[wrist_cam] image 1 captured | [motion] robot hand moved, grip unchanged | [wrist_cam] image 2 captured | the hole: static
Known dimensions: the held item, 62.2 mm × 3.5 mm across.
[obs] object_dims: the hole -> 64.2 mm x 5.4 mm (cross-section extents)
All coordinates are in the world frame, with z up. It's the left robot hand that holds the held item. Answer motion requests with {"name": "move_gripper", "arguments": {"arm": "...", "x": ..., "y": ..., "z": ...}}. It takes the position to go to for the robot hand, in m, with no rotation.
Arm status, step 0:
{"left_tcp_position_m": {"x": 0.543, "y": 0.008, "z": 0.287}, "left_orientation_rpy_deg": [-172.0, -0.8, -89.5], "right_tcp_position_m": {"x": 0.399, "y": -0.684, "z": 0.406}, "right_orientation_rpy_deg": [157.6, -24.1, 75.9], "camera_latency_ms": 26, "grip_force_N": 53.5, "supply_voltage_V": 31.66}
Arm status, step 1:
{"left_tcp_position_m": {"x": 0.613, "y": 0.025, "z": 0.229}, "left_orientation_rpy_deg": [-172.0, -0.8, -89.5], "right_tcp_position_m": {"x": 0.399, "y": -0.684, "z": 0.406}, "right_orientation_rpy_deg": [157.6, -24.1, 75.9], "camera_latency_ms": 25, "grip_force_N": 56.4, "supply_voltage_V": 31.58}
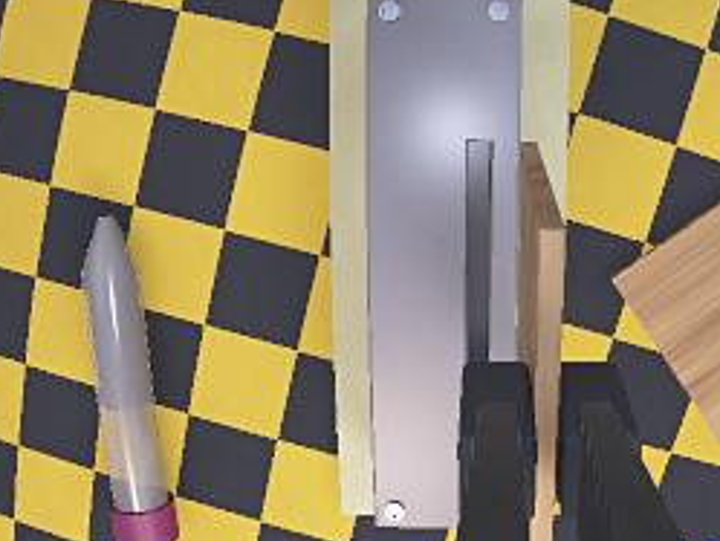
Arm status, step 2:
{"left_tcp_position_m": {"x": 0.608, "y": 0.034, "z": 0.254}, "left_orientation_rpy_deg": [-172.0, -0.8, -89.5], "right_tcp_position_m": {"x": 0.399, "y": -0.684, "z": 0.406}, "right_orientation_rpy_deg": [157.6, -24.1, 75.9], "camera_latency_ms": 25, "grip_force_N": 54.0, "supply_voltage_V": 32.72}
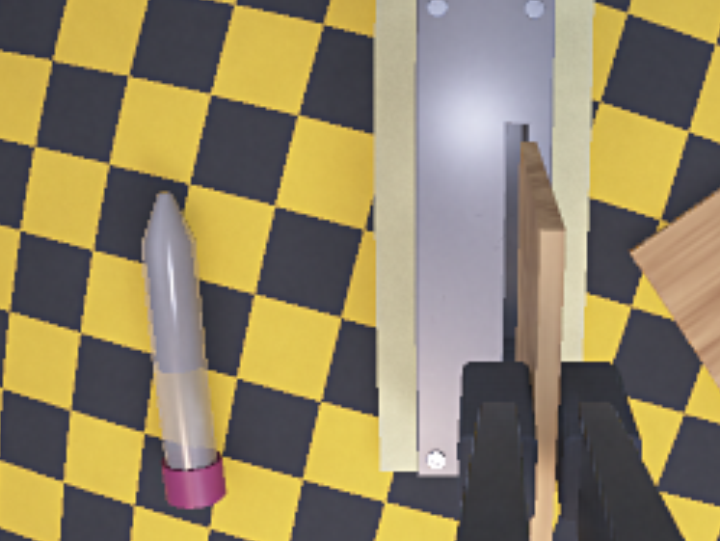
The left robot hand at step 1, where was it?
{"x": 0.613, "y": 0.025, "z": 0.229}
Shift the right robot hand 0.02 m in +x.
{"name": "move_gripper", "arguments": {"arm": "right", "x": 0.419, "y": -0.684, "z": 0.406}}
